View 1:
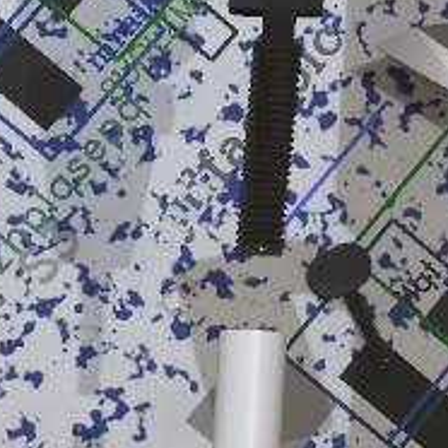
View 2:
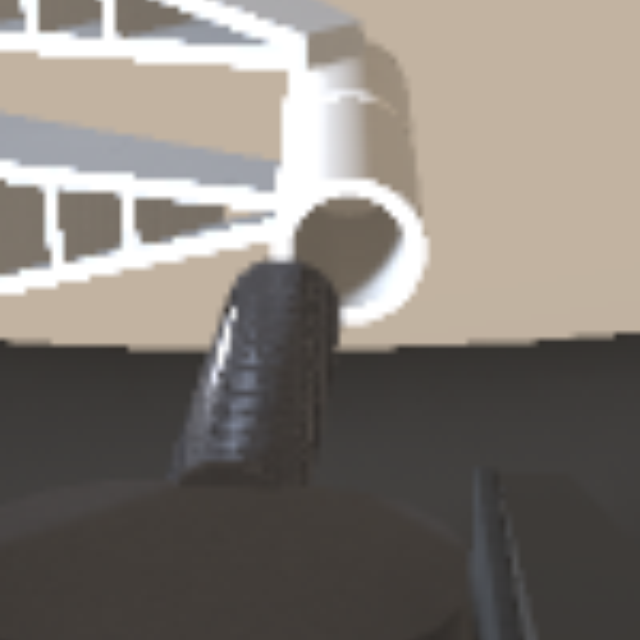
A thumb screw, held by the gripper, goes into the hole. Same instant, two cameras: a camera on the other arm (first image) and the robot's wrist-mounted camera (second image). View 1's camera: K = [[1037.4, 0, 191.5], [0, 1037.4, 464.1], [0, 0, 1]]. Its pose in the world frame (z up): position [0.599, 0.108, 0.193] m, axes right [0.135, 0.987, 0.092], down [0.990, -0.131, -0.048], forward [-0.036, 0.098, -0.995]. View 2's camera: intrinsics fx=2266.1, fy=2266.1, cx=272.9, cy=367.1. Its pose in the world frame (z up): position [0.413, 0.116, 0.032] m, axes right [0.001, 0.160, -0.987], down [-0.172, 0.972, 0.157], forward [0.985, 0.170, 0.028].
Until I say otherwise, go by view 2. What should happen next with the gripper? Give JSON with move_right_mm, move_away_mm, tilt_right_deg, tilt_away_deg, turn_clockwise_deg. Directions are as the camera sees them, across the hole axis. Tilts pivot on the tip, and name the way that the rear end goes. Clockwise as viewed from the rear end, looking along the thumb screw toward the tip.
{"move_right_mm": 4.3, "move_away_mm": -0.2, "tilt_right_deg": 4, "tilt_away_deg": -2, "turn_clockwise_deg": 0}
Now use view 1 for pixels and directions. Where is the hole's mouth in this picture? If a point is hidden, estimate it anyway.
(252, 334)
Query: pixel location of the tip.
(258, 253)
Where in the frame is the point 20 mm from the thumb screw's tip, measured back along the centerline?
(270, 122)
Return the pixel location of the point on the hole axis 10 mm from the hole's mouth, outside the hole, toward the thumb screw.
(256, 271)
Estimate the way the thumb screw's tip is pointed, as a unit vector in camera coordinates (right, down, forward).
[-0.09, 0.99, 0.08]
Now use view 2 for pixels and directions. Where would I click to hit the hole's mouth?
(349, 252)
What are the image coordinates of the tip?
(284, 311)
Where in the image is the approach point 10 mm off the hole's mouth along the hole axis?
(349, 299)
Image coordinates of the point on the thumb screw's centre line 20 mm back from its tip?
(251, 438)
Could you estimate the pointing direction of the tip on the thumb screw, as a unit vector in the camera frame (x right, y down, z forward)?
[0.10, -0.39, 0.91]
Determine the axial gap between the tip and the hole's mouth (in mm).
12.1 mm
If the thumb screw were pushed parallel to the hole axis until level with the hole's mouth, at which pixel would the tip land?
(288, 253)
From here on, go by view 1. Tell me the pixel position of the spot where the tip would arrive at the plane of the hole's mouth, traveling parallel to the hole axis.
(253, 330)
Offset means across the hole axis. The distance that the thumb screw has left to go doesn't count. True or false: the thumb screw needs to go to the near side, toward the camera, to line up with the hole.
False
